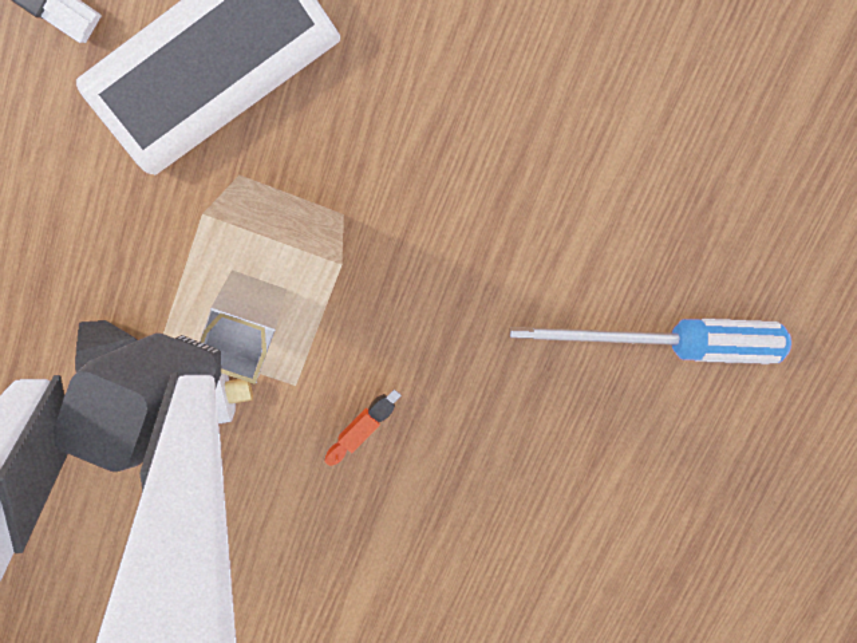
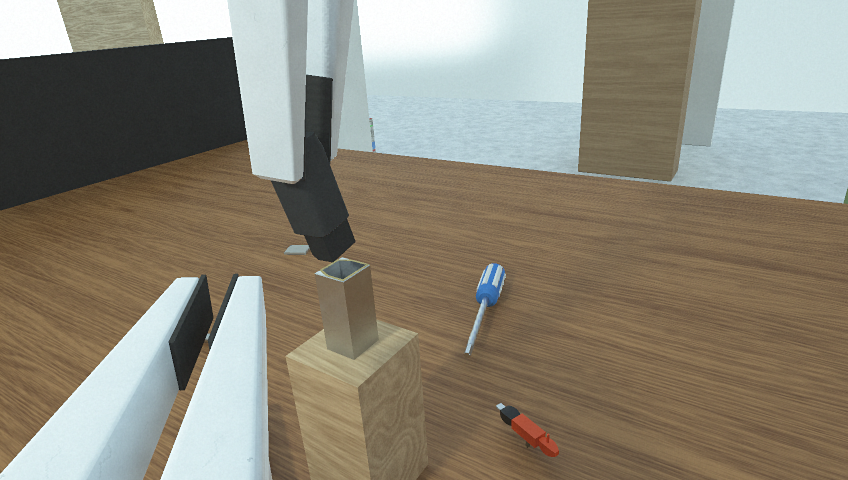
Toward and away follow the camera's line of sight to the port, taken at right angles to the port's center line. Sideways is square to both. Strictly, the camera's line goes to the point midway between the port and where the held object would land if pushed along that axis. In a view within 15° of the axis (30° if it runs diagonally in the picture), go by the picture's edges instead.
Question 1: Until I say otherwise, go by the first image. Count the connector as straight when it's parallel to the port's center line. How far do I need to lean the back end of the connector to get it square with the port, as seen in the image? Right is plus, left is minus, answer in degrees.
13°
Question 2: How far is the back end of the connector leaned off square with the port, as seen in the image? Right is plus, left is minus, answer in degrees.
-13°
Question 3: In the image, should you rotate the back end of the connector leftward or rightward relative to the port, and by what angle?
Rightward, 13°
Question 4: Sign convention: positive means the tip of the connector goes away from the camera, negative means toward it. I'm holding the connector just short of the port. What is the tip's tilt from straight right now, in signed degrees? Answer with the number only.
4
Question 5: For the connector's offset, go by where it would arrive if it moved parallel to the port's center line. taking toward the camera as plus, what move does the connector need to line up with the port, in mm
+4.0 mm
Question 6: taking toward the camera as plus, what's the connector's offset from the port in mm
-4.0 mm
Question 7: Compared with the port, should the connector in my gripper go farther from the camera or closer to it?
It should go closer to the camera.
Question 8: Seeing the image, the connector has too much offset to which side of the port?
The left
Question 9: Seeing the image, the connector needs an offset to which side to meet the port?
The right
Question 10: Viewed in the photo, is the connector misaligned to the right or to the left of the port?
Left
